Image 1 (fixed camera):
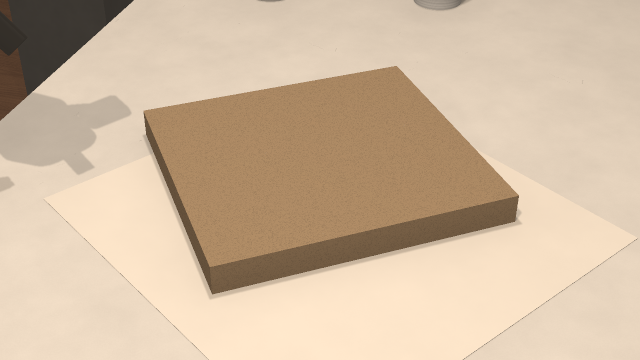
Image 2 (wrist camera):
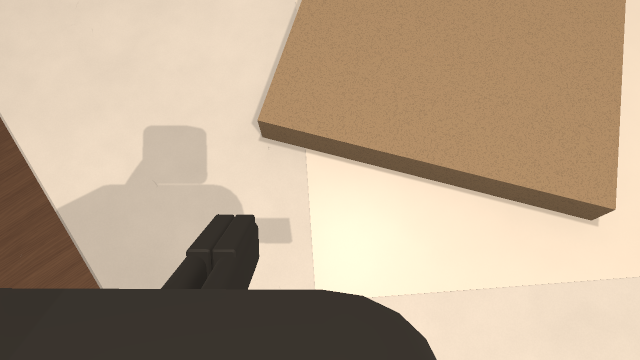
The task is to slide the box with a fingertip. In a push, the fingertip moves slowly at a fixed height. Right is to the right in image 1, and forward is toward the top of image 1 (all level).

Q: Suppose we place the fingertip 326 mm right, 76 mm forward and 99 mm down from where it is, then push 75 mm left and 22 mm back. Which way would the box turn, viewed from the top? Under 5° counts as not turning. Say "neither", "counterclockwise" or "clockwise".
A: counterclockwise
